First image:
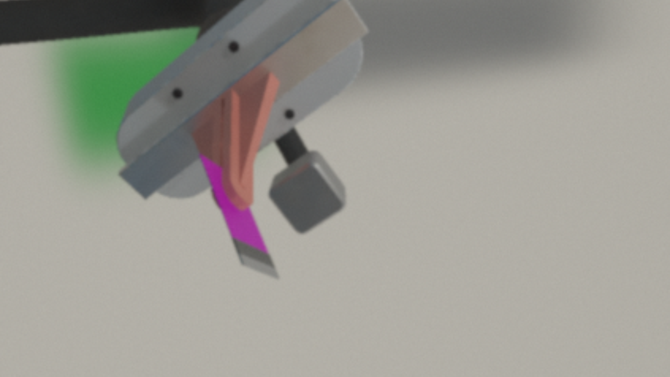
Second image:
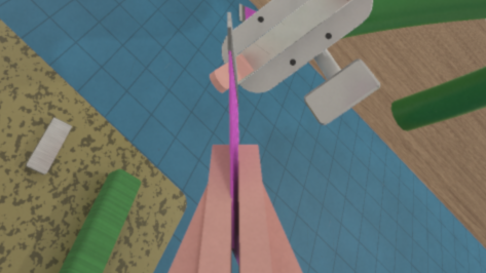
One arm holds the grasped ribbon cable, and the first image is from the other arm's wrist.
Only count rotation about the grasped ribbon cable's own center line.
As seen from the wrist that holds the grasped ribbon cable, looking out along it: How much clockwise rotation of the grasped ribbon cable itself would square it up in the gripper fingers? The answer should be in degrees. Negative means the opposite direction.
3

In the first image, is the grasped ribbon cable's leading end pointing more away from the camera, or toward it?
toward
